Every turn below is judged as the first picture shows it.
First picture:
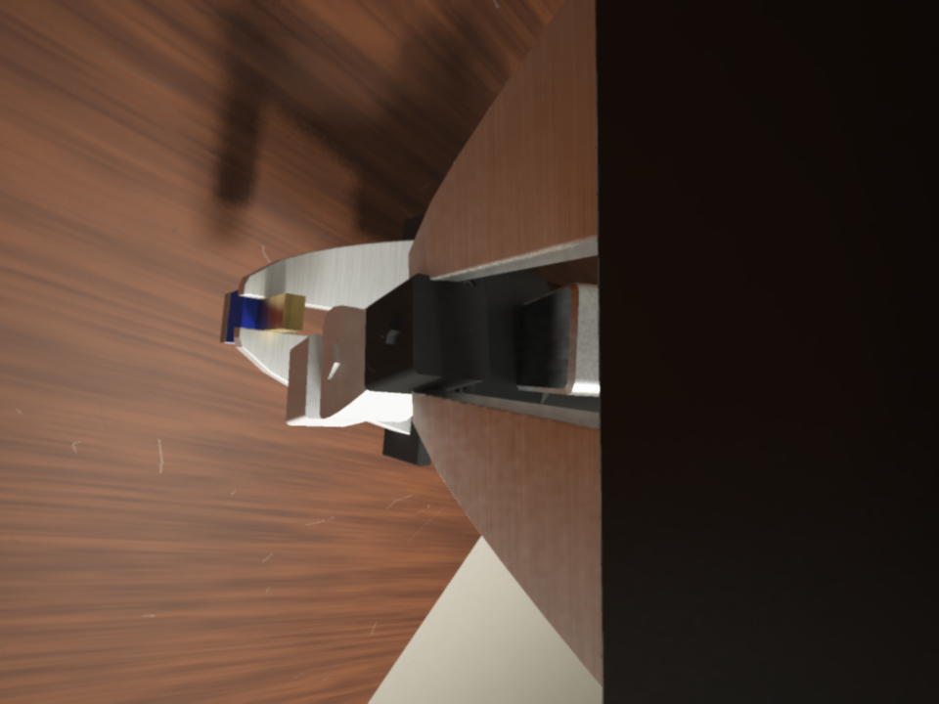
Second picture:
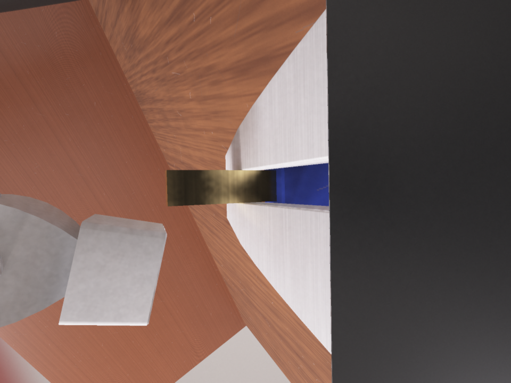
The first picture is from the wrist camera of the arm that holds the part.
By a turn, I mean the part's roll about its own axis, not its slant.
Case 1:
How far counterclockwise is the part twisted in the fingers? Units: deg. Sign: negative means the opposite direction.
-9

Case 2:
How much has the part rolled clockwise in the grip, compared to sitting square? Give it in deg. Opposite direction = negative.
9
